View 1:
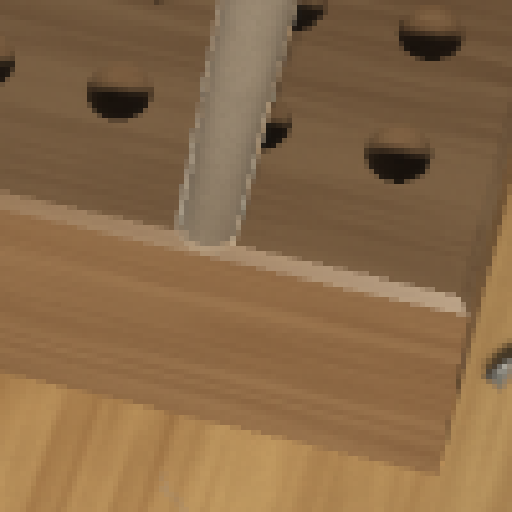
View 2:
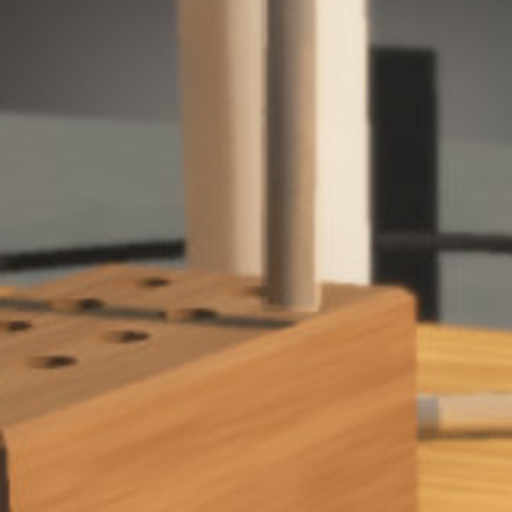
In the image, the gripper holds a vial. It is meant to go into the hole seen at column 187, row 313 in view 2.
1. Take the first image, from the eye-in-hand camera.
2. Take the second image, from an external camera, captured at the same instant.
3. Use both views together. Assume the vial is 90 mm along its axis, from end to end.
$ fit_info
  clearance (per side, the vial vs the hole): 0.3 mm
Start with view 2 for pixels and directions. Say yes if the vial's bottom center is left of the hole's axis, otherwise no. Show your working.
Bottom at (289, 311), hole at (187, 313)
Gap along the axis ≈ 2.0 mm
Pushed straight in, it lands at (290, 325)
Its miss has a component of 102.0 px right
Scale that way ≈ 7.19 px/mm
Offset = 102.0 / 7.19 = 14.2 mm
Answer: no
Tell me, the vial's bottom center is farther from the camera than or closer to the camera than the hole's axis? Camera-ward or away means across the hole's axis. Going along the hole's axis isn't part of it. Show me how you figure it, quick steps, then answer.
View 2: bottom at (289, 311), hole at (187, 313)
View 1: bottom at (207, 228), hole at (257, 122)
Let g be the gap along the axis, d the offset away from view 2's camera, and s the offset to the right in view 2
s ≈ 14.2 mm
In view 2 it looks 0.0 mm out along the axis: 0.98 g + 0.18 d = 0.0
In view 1 it looks -7.0 mm across the axis (right is positive): 0.98 d + 0.22 s = -7.0
Solving: g = 1.9 mm, d = -10.3 mm
Answer: closer
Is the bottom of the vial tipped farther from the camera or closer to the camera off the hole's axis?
closer
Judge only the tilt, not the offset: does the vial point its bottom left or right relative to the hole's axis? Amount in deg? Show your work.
Bottom at (289, 311)
30 mm back along its center line: (291, 88)
If it were straight, that would be at (284, 90)
The difference has a component of 7.5 px right
At about 7.39 px/mm, that's 7.5 / 7.39 = 1.0 mm
Its top leans asin(1.0 / 30) = 2° that way, so its bottom points left
Answer: left, 2 degrees
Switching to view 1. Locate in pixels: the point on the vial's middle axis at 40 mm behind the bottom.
(247, 48)
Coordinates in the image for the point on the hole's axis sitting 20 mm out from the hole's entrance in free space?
(253, 34)
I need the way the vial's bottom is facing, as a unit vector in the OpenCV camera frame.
[-0.16, 0.34, 0.93]
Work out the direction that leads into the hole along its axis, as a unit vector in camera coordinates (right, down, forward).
[0.00, 0.34, 0.94]
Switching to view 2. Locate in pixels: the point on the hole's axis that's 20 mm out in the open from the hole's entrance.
(182, 170)
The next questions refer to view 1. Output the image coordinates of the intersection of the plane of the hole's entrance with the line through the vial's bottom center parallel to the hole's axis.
(208, 235)
